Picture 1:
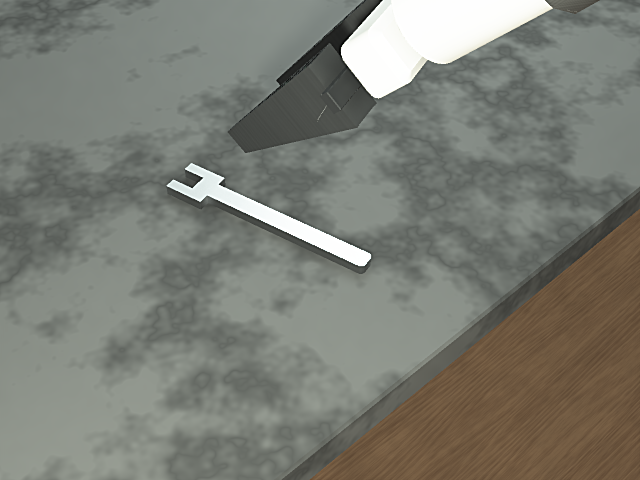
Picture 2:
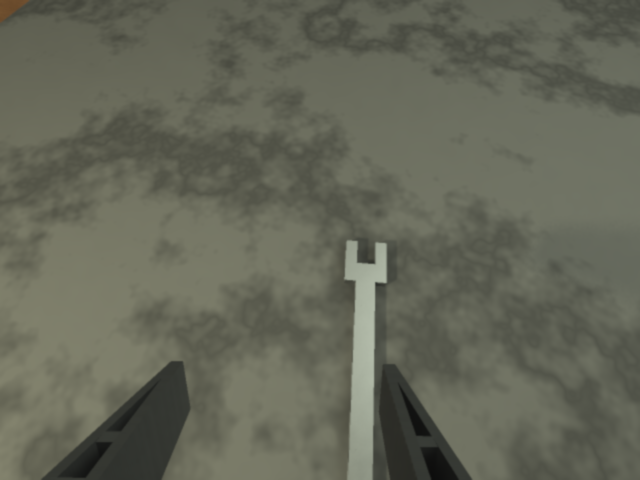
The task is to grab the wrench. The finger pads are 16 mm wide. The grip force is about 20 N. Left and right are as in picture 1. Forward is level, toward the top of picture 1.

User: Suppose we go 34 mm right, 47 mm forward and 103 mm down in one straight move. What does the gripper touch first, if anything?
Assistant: Nothing
